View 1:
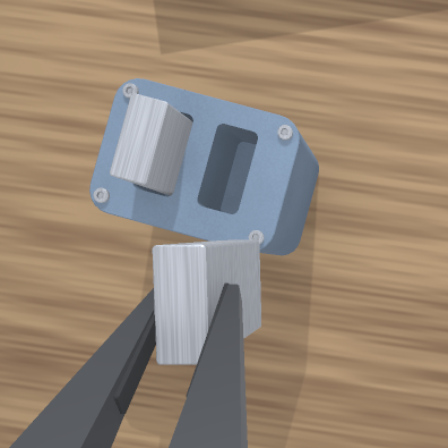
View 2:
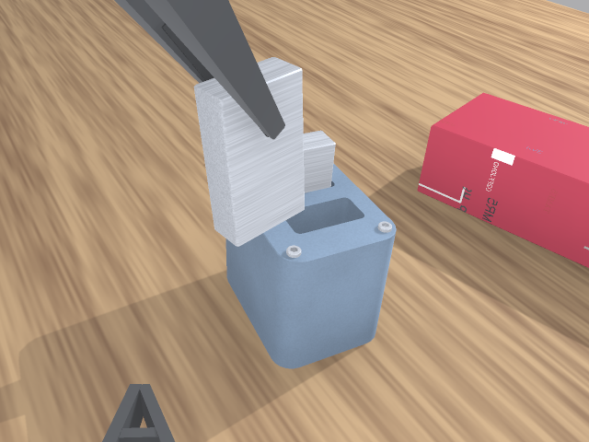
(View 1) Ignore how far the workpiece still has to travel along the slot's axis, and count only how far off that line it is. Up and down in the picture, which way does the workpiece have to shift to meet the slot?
Up
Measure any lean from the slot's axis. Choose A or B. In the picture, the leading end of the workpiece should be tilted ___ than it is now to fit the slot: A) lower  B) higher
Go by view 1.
A
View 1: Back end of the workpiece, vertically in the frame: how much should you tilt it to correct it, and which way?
5°, up
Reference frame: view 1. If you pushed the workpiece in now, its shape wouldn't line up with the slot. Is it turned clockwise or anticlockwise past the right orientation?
It's turned anticlockwise past it.
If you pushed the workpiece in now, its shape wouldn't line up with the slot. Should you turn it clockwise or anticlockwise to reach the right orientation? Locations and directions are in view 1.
Turn it clockwise.
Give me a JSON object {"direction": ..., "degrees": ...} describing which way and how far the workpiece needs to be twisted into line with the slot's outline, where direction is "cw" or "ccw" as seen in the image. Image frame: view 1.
{"direction": "cw", "degrees": 16}
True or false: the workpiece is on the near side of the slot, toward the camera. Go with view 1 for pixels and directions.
True
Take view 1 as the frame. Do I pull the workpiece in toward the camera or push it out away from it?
Push it out away from the camera, 21 mm.
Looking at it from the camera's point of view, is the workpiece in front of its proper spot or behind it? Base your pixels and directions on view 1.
front
